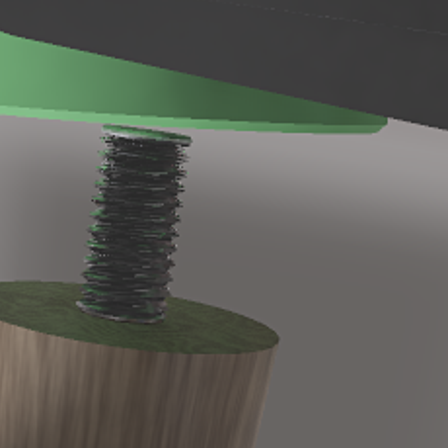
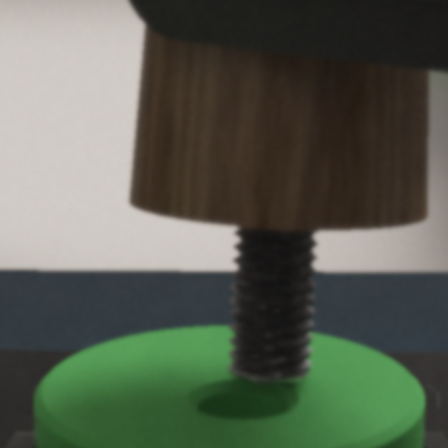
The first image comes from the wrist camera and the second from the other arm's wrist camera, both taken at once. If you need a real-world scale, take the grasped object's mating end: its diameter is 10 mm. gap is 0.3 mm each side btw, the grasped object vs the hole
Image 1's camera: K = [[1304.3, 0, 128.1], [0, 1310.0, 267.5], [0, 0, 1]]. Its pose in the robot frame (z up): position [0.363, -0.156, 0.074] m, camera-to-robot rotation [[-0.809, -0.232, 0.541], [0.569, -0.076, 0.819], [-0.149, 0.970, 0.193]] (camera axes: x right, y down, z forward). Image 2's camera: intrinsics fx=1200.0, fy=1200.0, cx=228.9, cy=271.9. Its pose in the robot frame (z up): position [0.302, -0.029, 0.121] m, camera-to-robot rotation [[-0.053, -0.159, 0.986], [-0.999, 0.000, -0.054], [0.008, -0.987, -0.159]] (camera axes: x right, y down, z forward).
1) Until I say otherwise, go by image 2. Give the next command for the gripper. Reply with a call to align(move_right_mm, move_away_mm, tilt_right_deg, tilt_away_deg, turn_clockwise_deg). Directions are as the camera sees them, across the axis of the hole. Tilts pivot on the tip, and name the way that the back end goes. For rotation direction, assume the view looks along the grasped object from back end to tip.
align(-2.9, -5.3, -2, -4, 0)

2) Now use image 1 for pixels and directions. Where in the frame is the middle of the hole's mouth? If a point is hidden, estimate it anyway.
[206, 122]

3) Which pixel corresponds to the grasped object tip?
[147, 130]

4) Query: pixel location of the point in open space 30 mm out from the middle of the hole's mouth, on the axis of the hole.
[188, 403]

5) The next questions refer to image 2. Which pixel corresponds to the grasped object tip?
[269, 372]

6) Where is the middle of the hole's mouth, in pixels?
[243, 398]

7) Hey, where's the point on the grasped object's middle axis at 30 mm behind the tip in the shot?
[282, 115]

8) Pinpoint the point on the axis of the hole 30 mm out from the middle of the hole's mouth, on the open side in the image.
[244, 134]

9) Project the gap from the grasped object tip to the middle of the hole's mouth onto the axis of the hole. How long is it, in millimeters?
1.2 mm

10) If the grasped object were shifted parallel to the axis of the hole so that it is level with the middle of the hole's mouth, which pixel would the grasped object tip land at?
[268, 382]

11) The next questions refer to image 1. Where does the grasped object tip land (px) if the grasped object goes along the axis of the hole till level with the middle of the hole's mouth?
[147, 119]
